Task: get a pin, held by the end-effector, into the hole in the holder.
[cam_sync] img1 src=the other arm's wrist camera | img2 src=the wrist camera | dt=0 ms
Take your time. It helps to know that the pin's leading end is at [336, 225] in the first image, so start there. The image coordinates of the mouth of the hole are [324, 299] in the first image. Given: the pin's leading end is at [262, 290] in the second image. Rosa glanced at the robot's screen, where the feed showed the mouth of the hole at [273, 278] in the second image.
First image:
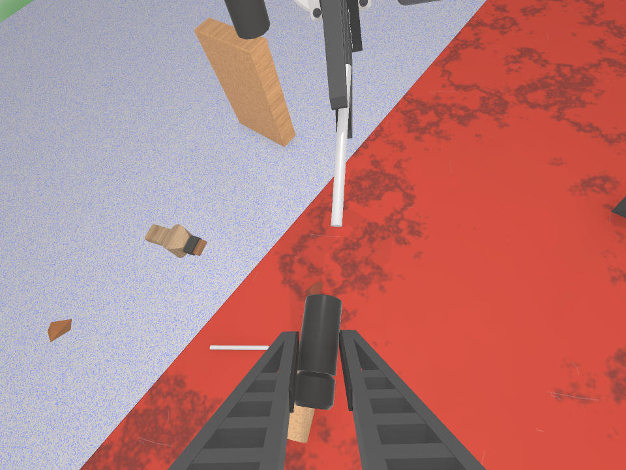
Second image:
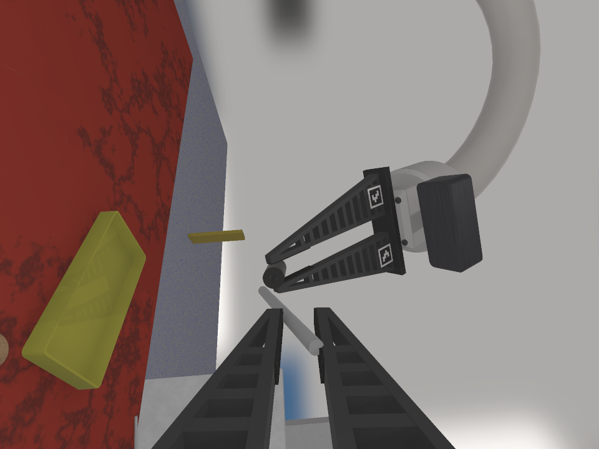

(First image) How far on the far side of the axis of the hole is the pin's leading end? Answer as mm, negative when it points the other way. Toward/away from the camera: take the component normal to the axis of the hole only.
2.5

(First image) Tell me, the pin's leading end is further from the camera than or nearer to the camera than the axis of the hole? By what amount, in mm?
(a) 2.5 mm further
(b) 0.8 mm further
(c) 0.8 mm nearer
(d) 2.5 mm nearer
a

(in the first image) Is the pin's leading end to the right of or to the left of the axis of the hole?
Right

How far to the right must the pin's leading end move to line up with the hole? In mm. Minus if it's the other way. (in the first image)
-1.7

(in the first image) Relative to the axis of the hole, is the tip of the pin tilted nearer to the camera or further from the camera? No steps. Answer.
Further

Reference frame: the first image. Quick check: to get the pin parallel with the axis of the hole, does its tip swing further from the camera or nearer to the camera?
Nearer

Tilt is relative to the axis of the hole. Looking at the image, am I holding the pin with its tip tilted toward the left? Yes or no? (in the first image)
No

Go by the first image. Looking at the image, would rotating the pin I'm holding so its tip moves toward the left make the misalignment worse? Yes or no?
No

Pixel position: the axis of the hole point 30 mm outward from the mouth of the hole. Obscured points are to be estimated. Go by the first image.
[332, 221]

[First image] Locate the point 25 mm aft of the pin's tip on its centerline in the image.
[340, 163]

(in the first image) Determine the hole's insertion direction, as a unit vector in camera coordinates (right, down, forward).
[-0.12, 0.89, -0.44]

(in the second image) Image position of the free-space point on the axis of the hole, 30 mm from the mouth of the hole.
[268, 292]

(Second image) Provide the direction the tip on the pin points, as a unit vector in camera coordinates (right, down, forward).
[-0.32, -0.02, 0.95]

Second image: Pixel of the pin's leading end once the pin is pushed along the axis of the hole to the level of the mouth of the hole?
[268, 276]

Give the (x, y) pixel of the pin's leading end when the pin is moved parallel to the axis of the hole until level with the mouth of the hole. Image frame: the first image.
[328, 301]
